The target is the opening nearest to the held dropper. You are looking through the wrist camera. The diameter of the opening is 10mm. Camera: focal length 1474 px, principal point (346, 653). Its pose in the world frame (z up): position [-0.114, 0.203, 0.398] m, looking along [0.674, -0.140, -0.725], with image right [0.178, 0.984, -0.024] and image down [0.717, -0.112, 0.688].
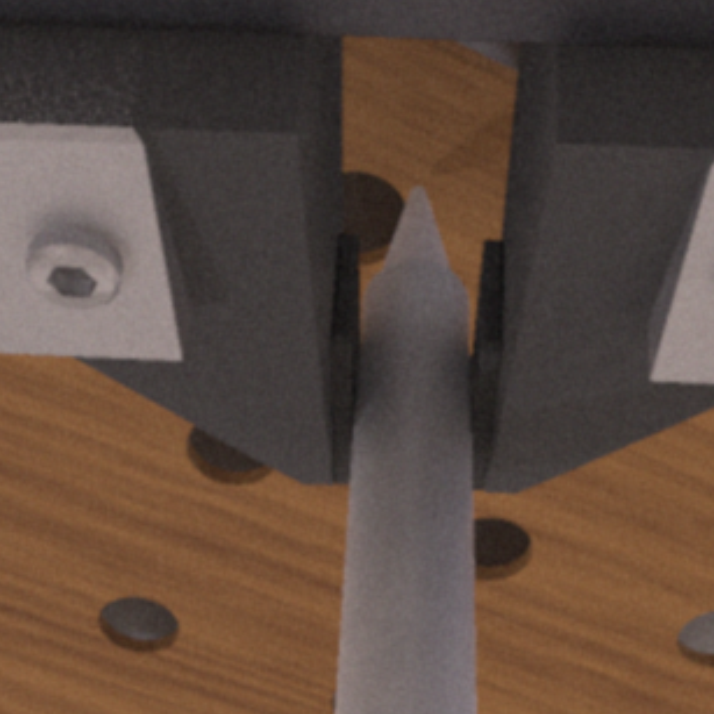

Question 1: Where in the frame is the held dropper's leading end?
(418, 193)

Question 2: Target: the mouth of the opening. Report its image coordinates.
(355, 220)

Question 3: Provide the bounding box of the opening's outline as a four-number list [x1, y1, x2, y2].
[301, 171, 409, 266]

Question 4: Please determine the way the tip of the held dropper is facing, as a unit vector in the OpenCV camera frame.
[0.05, -0.74, 0.67]

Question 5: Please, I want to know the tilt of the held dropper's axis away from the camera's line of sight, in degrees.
31°

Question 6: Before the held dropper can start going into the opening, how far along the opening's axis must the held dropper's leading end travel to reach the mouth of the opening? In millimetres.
2 mm

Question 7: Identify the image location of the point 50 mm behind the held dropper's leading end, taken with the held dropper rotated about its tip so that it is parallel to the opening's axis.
(396, 598)

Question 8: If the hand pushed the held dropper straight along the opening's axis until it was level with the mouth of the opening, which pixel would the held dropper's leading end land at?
(419, 178)

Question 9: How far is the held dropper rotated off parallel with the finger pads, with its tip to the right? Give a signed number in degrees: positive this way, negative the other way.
-1

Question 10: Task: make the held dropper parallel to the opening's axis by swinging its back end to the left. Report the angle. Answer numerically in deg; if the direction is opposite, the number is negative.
1

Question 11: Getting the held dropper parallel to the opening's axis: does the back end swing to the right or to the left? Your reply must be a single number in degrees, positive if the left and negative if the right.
1

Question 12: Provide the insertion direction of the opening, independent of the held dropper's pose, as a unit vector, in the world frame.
[-0.07, 0.05, -1.00]

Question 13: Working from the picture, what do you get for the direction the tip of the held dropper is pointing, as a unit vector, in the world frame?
[-0.08, 0.04, -1.00]

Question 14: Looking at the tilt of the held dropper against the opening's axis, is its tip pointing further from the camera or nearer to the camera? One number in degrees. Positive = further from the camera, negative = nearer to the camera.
0

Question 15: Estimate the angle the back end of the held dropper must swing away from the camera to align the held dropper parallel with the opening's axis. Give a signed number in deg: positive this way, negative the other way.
0

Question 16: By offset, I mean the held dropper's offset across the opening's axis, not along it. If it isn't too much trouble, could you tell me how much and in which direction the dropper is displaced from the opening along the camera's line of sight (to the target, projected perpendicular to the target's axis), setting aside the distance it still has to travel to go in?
5 mm toward the camera

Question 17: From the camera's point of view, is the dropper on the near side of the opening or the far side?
The near side.

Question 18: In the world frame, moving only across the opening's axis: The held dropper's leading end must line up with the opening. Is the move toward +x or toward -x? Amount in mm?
+x, 3 mm

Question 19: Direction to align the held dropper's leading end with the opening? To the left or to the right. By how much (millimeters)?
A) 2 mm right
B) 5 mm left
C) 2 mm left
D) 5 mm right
B

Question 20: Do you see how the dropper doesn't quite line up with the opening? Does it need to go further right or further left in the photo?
It needs to go further left.

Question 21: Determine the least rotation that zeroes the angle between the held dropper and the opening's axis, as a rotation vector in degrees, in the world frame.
[1, 0, 0]
